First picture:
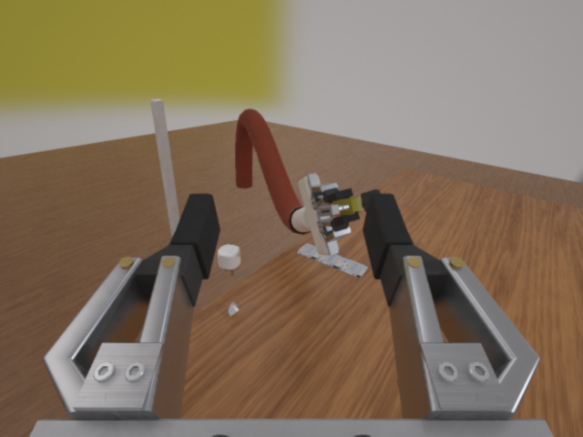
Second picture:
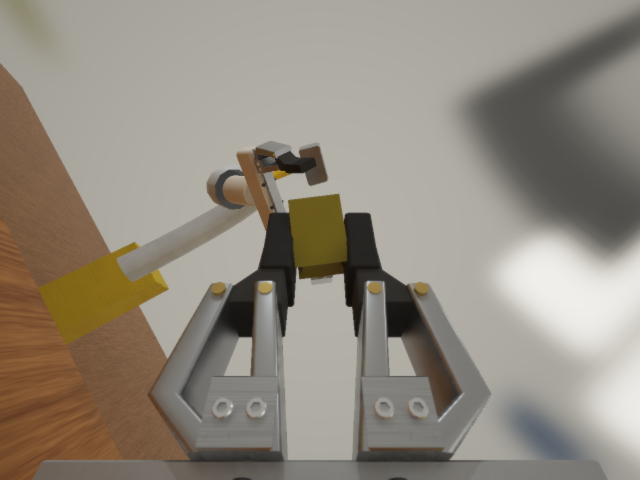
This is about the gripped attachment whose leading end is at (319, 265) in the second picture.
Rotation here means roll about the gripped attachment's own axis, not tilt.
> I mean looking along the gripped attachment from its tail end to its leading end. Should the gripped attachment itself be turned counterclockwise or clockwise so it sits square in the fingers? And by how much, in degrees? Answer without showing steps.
clockwise, 7 deg
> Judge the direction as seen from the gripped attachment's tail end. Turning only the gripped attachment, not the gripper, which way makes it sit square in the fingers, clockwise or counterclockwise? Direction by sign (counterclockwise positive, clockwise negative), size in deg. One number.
-7
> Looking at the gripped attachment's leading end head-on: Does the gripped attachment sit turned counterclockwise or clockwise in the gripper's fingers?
clockwise
